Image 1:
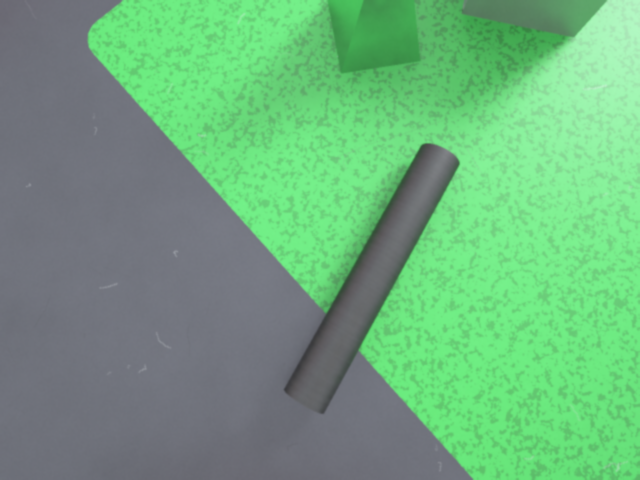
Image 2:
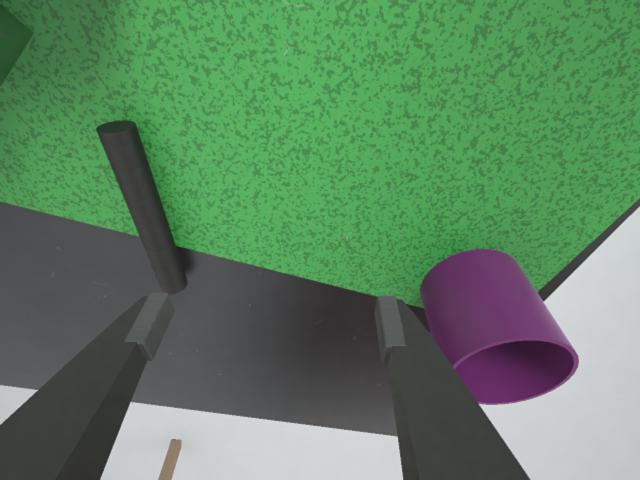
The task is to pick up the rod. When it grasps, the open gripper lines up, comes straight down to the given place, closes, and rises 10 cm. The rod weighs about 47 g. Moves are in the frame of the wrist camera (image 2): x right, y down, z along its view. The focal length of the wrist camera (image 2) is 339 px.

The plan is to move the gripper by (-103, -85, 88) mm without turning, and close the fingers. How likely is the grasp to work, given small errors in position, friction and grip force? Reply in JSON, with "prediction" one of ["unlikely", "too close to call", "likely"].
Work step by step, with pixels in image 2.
Open fingertips: (70, 143) and (190, 144)
Their height above the table: 9 mm
Way in: clear.
The fingers overlap it by 13 mm from their tips.
Width at the pads: 21 mm
Once gripped, the pads press on it head-on.
Weight: about 47 g
Center of mass: (150, 219), 57 mm horizontally from the middle of where it's gripped
The pads can hold that.
Answer: {"prediction": "likely"}

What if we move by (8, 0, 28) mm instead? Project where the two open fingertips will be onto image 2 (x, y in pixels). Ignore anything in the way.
(215, 290) and (382, 292)

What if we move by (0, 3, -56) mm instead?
(58, 364) and (418, 370)

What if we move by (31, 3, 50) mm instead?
(273, 290) and (420, 292)

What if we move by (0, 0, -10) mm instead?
(160, 306) and (380, 309)

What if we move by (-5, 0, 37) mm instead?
(194, 287) and (352, 289)

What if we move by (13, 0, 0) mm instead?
(206, 301) and (410, 304)

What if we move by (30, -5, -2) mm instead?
(249, 289) and (456, 291)

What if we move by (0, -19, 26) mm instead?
(197, 249) and (366, 251)
